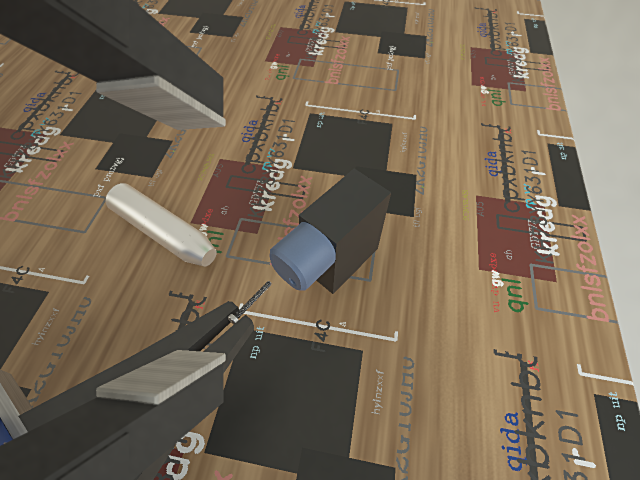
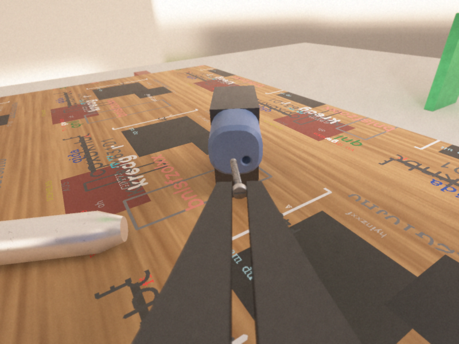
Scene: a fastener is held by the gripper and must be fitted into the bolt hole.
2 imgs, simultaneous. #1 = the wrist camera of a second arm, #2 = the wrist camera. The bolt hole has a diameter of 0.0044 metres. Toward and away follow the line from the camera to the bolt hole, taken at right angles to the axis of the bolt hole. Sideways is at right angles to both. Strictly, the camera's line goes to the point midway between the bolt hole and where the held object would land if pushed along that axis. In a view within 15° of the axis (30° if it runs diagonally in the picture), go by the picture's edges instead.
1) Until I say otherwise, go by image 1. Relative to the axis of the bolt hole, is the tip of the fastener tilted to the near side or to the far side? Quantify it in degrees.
far side, 6°

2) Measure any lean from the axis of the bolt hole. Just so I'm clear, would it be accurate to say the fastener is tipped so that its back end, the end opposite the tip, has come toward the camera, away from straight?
Yes

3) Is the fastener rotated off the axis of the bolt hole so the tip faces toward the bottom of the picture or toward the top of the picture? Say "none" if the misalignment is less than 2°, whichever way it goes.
up
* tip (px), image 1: (269, 282)
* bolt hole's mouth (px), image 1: (292, 282)
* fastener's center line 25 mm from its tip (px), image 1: (234, 318)
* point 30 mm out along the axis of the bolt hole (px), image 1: (249, 322)
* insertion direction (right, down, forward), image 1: [0.68, -0.61, 0.41]
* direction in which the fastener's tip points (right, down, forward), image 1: [0.60, -0.63, 0.49]
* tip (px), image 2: (233, 161)
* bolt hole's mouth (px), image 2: (246, 160)
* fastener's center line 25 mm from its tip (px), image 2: (239, 190)
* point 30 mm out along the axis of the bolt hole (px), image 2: (249, 198)
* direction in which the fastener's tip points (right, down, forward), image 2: [-0.08, -0.46, 0.88]
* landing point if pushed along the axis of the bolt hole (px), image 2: (233, 151)
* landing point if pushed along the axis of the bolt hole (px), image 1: (283, 270)
